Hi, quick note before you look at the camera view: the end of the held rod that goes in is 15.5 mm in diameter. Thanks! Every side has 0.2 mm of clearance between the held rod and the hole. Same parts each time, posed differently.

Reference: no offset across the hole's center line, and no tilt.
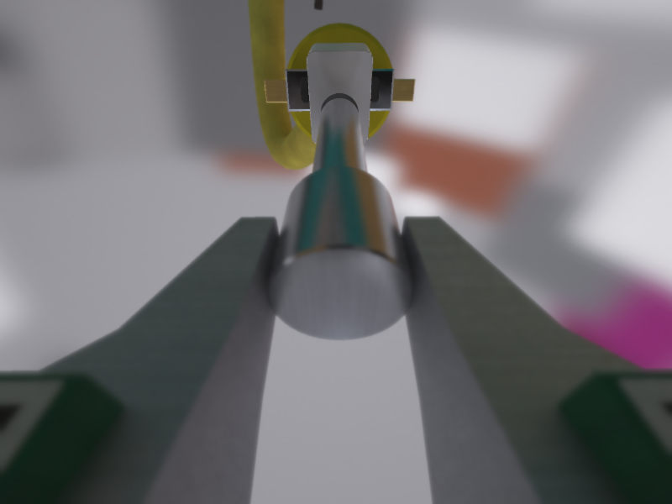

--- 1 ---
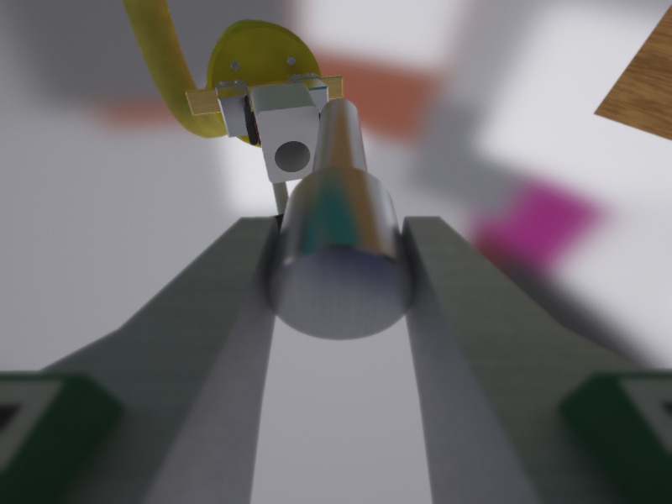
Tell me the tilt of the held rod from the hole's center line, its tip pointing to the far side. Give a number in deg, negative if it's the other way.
16
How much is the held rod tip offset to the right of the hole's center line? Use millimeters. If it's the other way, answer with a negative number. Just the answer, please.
24.5
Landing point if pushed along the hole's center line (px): [337, 113]

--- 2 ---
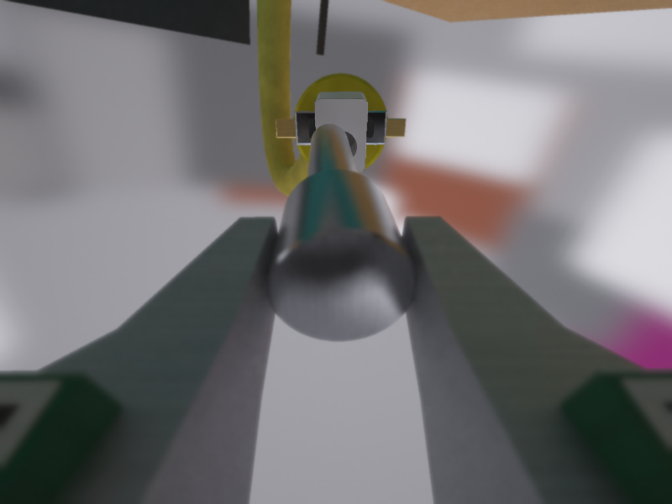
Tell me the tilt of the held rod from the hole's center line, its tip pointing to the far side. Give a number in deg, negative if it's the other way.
2
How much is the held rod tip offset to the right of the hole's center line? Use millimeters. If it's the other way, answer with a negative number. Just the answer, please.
-5.4
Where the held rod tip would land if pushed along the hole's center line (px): [330, 129]
